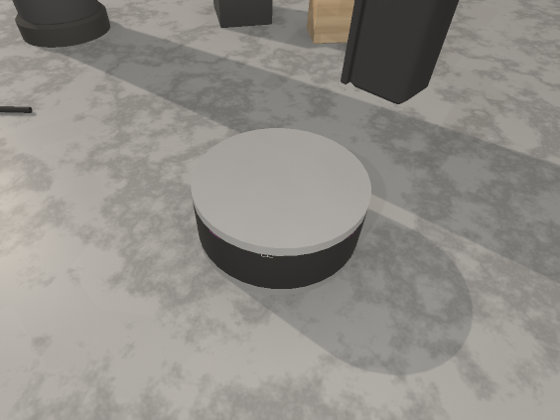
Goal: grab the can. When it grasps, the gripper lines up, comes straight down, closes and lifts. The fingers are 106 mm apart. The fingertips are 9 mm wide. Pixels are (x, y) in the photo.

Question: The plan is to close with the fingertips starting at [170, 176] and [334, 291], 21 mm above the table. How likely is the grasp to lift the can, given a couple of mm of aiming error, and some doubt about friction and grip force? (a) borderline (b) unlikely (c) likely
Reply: a
